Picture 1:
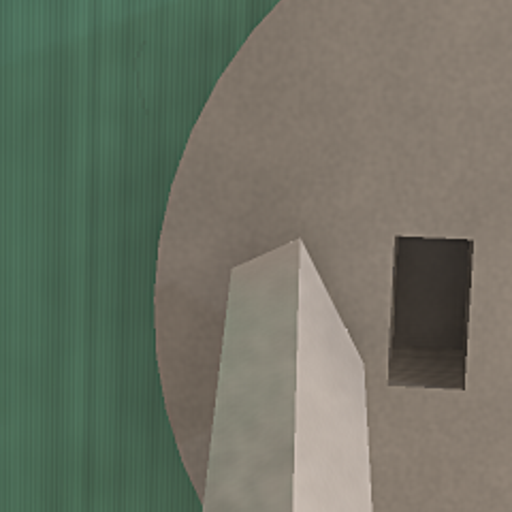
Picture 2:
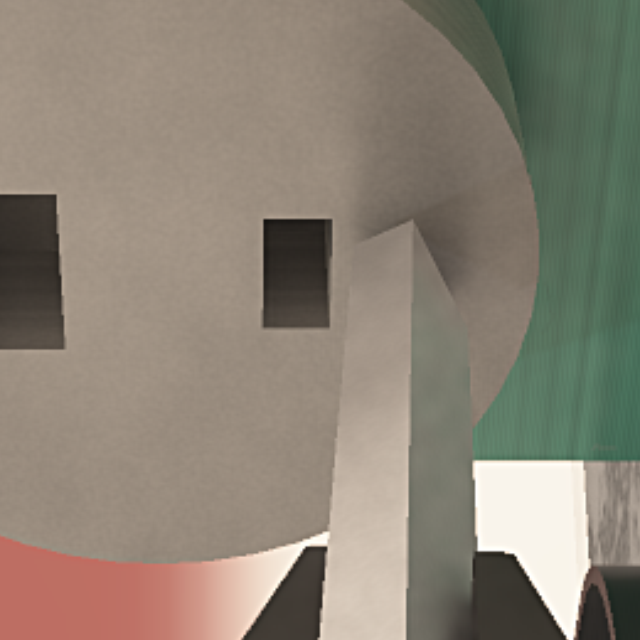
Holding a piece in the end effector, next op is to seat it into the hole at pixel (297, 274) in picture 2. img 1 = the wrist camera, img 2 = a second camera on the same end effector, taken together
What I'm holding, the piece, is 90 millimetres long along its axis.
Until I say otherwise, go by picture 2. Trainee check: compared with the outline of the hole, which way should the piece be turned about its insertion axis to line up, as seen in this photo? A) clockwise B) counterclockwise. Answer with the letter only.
A
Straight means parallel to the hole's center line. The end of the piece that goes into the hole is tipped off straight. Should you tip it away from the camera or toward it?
toward
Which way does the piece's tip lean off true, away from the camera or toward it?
Away
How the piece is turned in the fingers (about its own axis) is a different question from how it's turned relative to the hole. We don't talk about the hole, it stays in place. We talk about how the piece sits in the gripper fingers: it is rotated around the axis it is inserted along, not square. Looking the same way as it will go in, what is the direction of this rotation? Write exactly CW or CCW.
CCW
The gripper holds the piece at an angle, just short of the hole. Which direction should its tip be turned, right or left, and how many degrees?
Left, 3 degrees
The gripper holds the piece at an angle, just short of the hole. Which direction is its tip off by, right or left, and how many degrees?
Right, 3 degrees
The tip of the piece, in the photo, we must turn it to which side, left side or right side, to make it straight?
left
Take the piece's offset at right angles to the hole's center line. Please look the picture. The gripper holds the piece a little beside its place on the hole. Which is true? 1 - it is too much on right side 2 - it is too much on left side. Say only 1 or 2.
1
